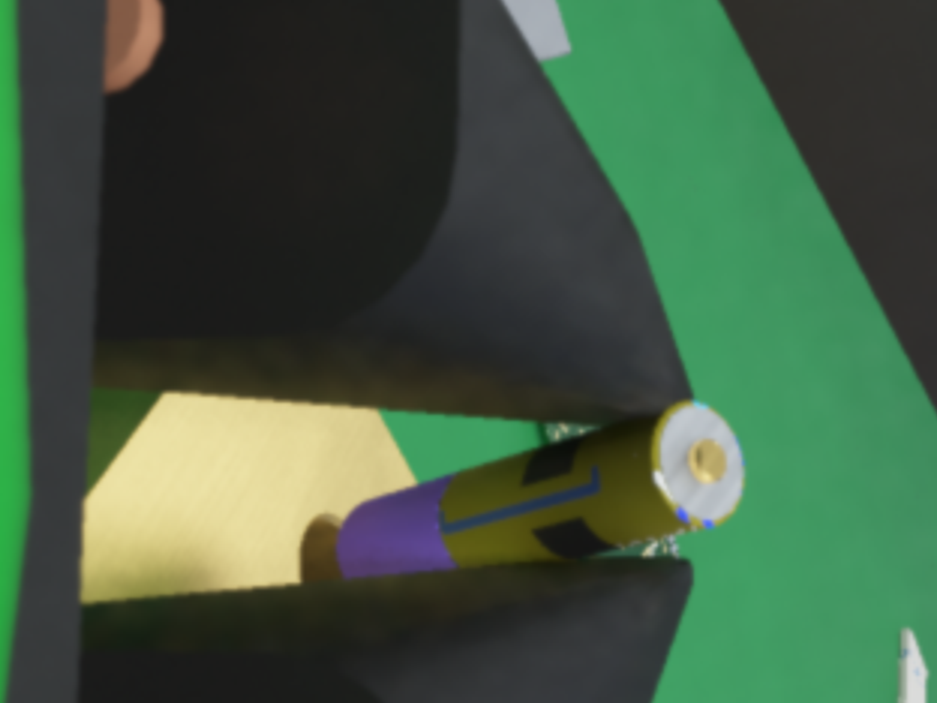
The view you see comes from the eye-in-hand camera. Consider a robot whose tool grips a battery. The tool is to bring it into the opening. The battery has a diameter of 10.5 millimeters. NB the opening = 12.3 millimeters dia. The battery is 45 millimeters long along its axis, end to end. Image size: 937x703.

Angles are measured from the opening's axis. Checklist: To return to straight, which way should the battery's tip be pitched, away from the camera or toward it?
The tip should be pitched 26° toward the camera.
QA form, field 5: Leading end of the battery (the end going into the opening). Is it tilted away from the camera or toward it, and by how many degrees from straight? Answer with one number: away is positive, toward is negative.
26°
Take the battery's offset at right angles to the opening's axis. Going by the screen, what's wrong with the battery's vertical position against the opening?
It's high
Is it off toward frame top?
Yes
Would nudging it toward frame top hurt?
Yes
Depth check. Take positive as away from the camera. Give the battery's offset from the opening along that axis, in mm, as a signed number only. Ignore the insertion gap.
-8.0
